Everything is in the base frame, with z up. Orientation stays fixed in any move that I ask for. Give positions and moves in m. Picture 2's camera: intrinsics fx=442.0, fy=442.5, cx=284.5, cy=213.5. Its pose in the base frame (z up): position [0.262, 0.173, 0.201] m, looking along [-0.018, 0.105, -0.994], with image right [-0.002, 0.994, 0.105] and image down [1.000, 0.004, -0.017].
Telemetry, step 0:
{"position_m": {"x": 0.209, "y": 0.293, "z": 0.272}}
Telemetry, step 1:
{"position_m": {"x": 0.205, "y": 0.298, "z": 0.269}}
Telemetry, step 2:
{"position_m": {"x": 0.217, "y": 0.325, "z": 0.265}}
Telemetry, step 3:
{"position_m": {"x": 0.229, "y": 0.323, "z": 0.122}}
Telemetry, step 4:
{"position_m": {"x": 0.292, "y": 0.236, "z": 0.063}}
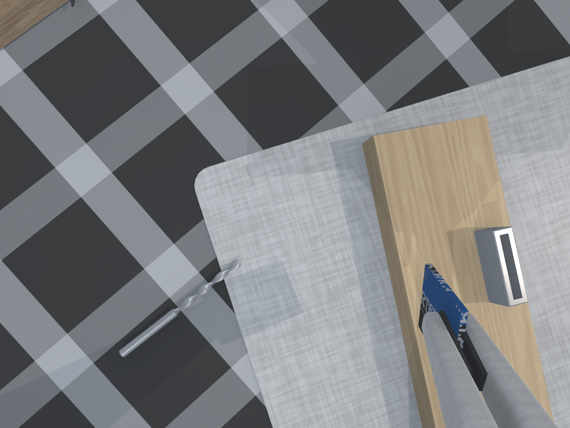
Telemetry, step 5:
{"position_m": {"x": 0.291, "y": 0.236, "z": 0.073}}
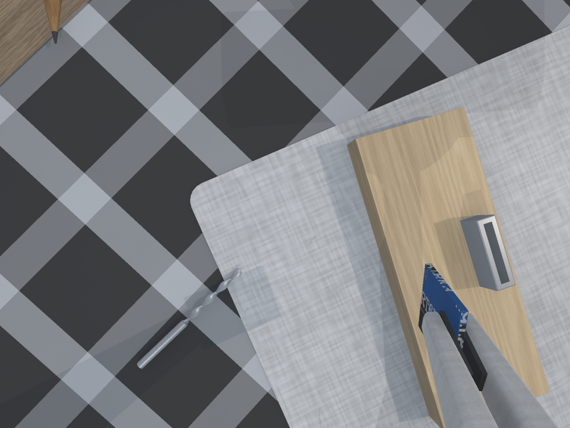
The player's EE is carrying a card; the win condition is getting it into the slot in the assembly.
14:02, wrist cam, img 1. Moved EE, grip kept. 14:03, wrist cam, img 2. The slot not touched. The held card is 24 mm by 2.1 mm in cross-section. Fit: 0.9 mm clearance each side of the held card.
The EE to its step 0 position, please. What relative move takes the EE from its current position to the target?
{"x": -0.082, "y": 0.057, "z": 0.199}
